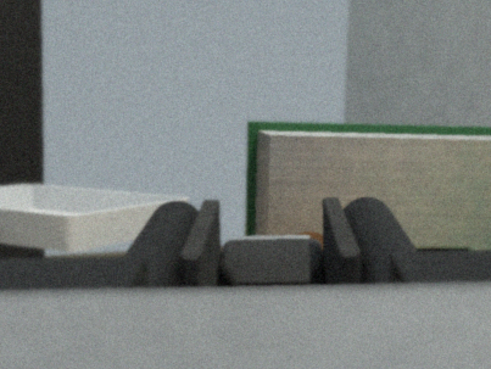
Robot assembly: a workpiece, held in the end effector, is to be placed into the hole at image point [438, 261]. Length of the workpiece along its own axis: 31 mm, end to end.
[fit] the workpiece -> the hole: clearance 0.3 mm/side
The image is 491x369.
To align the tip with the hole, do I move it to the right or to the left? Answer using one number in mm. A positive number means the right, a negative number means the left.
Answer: 37
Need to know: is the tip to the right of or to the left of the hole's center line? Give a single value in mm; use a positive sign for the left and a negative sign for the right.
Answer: 37
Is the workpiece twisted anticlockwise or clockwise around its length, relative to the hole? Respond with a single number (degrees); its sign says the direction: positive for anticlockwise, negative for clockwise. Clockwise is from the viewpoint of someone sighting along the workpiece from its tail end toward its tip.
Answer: 3
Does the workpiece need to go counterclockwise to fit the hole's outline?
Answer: No
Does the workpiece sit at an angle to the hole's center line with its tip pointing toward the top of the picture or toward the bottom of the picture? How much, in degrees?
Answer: up, 3°
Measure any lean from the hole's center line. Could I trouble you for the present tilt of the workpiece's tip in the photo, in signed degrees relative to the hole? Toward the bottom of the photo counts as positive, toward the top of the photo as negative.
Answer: -3°
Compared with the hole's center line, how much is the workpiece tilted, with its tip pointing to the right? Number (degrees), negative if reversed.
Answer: 7
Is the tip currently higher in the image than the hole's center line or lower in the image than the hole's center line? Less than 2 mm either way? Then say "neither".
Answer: higher
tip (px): [272, 248]
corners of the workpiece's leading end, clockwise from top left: [234, 235], [309, 234], [310, 261], [235, 263]
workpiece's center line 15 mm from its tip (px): [272, 272]
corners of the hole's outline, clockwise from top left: [408, 248], [470, 248], [468, 273], [407, 273]
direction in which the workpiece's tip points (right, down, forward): [0.01, -0.21, 0.98]
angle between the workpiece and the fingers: 0°
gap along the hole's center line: 31 mm
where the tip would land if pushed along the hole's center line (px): [254, 222]
